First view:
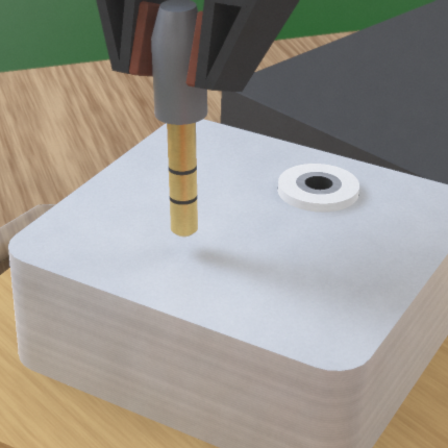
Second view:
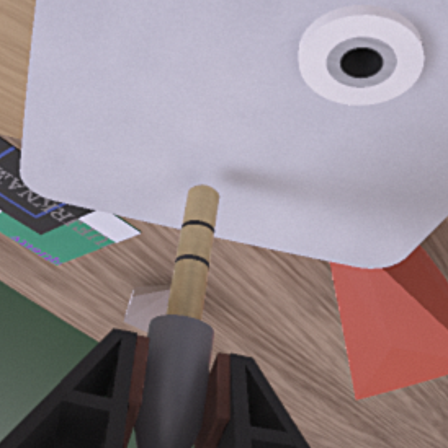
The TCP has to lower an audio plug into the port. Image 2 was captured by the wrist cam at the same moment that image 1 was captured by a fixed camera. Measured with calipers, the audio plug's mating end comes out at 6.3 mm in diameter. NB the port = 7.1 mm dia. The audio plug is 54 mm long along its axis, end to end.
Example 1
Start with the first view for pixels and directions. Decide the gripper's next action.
Shift the audio plug 31.6 mm right and 30.1 mm away from the camera. Then slide it straight in.
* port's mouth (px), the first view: x=318, y=182
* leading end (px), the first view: x=184, y=231
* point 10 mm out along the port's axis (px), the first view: x=321, y=147
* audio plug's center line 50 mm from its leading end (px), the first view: x=178, y=24
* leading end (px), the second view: x=204, y=191
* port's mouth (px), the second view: x=361, y=62
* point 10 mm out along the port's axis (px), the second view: x=364, y=108
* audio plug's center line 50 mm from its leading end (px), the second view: x=164, y=437
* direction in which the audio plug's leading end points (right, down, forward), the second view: [0.11, -0.79, 0.60]
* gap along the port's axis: 2.5 mm
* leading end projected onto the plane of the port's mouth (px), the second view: x=205, y=181
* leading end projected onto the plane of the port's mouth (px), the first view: x=184, y=240
